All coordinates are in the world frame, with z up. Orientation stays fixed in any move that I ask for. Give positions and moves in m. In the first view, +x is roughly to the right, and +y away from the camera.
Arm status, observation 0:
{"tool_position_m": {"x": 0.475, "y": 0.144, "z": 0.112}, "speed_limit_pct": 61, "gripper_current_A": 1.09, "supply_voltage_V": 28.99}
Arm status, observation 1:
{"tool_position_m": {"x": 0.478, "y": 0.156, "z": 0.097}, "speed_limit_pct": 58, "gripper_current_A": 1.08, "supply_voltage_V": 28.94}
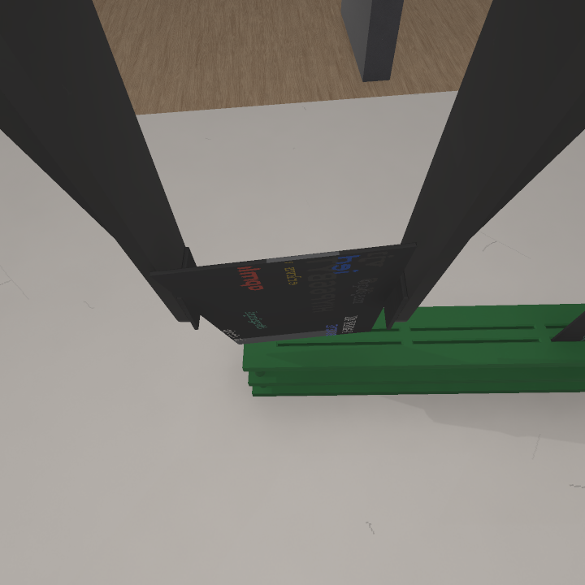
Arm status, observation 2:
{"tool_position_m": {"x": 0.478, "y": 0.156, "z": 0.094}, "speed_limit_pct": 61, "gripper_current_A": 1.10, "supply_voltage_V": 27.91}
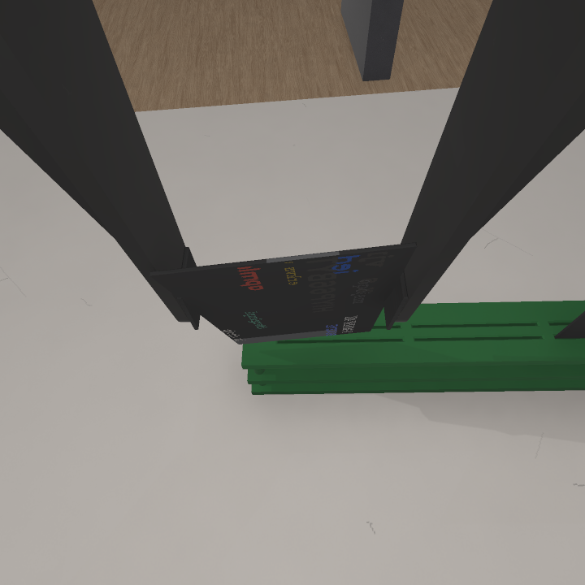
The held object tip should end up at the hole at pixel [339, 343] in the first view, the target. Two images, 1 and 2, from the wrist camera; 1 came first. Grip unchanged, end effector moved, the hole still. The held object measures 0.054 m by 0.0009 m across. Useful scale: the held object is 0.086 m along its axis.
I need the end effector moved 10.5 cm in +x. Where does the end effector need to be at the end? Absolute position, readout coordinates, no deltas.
{"x": 0.583, "y": 0.156, "z": 0.094}
